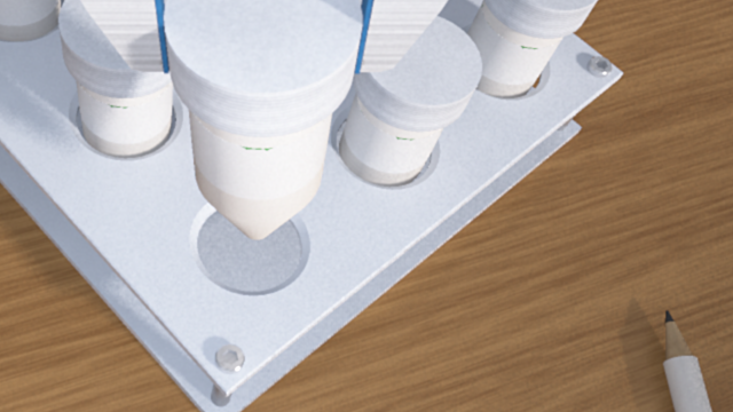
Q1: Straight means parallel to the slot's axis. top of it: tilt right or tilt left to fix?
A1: right
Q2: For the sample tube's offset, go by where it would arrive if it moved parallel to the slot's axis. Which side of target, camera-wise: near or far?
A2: Near.
